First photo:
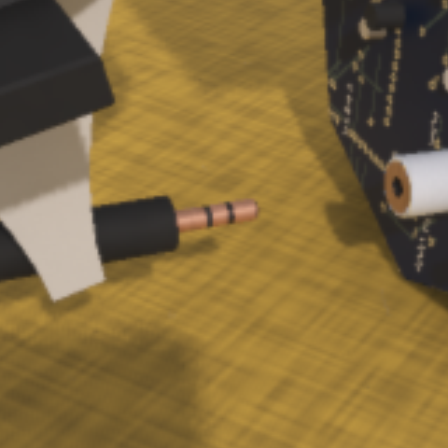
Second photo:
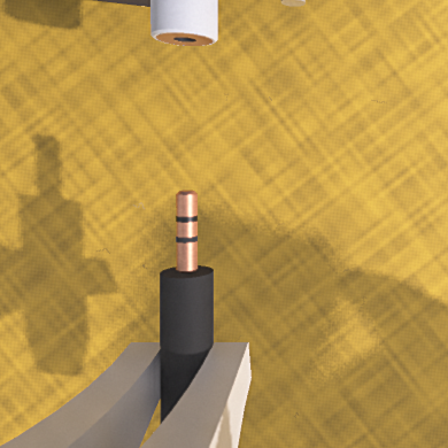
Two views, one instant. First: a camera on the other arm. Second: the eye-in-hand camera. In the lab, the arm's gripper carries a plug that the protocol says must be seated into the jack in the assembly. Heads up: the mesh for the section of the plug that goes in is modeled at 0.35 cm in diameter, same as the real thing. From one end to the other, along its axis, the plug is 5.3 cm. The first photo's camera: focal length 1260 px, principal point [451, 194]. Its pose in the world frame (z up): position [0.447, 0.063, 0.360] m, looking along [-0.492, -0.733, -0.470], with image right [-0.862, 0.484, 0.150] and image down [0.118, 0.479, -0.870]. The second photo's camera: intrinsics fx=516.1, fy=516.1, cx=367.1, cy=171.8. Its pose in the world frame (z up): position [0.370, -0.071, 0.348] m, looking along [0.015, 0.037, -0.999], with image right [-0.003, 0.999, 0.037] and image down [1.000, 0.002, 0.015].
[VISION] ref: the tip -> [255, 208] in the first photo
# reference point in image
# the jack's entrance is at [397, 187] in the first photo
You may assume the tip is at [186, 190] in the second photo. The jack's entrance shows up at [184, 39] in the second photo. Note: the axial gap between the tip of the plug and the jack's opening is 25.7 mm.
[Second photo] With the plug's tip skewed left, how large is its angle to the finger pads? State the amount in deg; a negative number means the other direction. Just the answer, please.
-1
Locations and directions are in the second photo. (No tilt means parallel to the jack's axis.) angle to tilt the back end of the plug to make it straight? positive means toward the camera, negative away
+3°
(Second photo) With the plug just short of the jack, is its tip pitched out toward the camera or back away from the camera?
Out toward the camera
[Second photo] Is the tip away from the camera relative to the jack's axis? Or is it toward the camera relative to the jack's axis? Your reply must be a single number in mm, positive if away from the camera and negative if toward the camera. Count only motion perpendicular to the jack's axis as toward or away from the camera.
0.4
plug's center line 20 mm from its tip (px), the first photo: [131, 229]
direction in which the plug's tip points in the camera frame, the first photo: [0.88, -0.15, 0.46]
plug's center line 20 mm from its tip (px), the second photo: [187, 305]
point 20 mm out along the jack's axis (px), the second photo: [185, 157]
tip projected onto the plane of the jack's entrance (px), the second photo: [186, 40]
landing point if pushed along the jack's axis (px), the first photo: [397, 189]
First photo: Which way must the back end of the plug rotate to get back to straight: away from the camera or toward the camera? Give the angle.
Toward the camera, 2°
